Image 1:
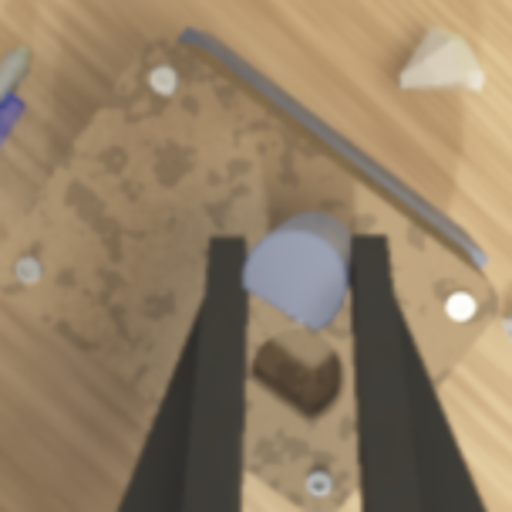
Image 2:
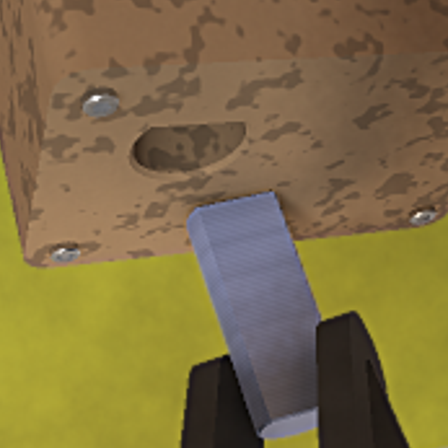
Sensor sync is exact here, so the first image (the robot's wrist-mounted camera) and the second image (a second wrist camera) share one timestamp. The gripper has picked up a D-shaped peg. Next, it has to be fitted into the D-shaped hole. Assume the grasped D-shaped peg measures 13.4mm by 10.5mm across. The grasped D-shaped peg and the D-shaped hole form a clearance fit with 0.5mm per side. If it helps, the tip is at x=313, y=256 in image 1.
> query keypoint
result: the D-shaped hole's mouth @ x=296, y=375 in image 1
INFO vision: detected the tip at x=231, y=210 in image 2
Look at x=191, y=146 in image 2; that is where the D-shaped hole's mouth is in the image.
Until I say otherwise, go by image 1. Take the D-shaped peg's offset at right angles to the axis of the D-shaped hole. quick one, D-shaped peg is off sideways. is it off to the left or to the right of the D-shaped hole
to the right
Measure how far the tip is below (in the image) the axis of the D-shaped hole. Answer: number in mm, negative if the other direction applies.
-18.7
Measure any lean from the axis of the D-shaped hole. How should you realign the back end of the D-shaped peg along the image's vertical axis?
Tilt it down
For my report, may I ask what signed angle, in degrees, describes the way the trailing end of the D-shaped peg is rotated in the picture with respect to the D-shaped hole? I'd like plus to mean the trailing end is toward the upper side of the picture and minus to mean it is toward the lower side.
+3°
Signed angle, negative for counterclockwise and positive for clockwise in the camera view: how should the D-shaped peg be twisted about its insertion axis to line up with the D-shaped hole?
6°
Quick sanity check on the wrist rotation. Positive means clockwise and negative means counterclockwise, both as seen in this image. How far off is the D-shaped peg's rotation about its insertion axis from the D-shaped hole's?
-6°
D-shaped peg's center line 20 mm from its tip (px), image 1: x=301, y=272
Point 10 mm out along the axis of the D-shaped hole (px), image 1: x=294, y=392
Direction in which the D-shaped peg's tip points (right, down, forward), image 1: [0.09, -0.15, 0.99]
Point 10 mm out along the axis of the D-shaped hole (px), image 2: x=210, y=218
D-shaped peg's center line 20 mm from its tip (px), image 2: x=277, y=340
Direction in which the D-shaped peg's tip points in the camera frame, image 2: [-0.32, -0.91, 0.25]
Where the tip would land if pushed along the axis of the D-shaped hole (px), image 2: x=230, y=206
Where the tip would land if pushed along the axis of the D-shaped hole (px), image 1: x=313, y=256
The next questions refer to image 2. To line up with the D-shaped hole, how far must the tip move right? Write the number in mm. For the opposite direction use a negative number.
-2.8
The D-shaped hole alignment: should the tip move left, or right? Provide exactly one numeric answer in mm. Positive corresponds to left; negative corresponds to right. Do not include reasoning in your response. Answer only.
2.8
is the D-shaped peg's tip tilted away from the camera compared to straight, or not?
no
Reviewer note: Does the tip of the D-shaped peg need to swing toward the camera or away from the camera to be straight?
The tip needs to swing 2° away from the camera.
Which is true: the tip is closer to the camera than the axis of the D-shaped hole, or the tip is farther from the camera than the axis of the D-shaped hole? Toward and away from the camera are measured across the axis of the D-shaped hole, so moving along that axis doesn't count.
Farther
